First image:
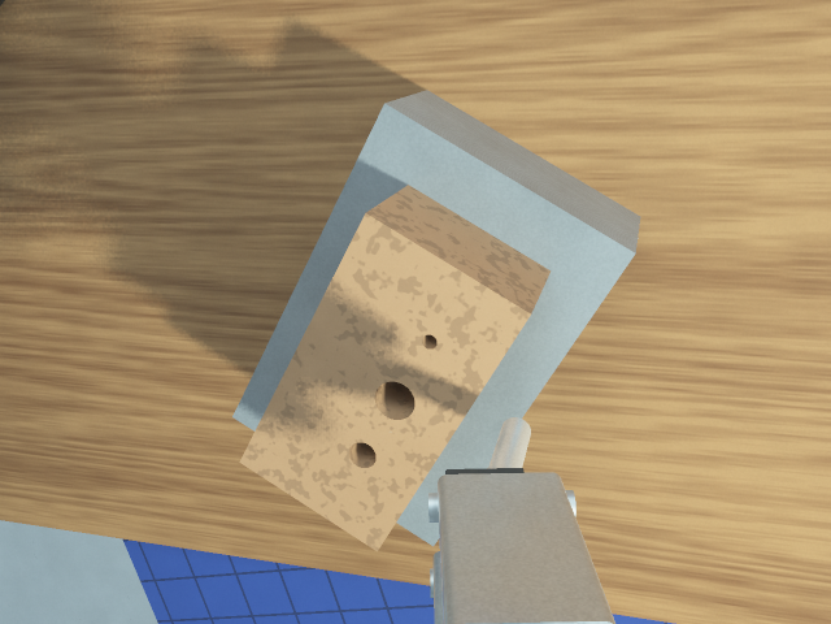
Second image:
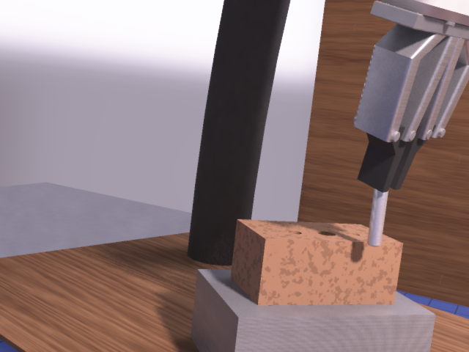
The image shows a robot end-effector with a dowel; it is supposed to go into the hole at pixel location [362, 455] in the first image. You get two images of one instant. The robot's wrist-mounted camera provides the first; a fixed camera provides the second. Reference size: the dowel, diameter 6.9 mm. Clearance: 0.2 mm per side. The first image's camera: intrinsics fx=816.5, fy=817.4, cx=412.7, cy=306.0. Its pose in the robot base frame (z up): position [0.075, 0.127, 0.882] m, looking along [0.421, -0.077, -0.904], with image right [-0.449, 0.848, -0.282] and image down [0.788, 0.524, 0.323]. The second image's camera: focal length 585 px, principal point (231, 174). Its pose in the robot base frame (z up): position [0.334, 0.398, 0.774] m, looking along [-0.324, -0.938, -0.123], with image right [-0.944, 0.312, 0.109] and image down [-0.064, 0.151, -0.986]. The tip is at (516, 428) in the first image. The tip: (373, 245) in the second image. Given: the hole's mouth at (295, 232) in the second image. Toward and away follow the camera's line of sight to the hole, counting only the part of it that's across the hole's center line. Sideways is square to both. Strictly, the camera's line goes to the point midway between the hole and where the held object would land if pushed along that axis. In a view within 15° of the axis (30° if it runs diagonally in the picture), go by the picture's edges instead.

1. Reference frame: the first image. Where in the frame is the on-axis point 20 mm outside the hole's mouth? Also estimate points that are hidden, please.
(333, 497)
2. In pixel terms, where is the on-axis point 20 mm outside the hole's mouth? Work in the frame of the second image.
(299, 195)
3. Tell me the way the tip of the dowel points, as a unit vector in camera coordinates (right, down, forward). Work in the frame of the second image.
[-0.09, 0.98, 0.17]
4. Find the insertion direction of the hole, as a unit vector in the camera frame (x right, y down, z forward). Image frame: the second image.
[-0.11, 0.99, 0.12]
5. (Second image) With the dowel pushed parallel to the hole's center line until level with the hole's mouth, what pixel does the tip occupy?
(373, 247)
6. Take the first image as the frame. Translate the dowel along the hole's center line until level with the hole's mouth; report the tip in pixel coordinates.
(517, 425)
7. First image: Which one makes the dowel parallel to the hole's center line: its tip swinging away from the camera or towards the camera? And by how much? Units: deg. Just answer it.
away, 2°
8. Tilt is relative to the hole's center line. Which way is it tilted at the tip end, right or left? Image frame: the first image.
left
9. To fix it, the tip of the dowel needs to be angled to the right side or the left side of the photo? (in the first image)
It needs to be angled to the right side.
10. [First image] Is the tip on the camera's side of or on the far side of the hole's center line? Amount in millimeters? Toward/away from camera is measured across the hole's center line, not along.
camera's side, 29.2 mm
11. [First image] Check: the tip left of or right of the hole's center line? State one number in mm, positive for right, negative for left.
30.0
